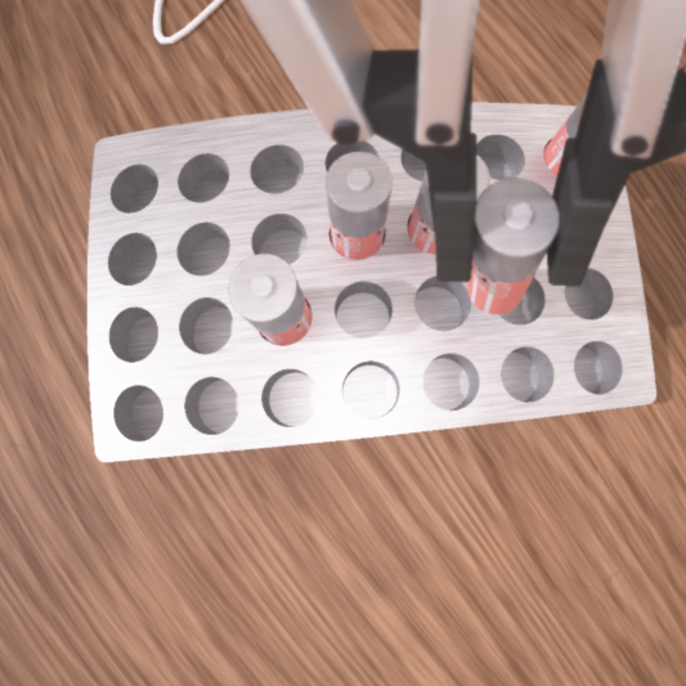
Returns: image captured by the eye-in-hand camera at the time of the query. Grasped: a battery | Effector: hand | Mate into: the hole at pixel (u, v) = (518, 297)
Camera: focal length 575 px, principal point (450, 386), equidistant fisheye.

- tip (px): (495, 287)
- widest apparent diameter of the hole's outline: 55 px
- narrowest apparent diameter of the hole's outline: 51 px
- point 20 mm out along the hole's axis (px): (536, 285)
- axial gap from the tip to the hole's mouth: 17 mm
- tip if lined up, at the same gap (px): (533, 287)
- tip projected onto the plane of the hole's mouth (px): (484, 297)
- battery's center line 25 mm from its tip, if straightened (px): (517, 267)
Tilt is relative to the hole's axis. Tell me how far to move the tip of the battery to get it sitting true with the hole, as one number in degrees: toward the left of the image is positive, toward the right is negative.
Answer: 10°
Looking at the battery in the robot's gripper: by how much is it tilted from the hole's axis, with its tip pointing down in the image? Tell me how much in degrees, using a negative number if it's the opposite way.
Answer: +1
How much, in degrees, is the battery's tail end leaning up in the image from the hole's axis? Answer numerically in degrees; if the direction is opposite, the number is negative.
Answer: +1
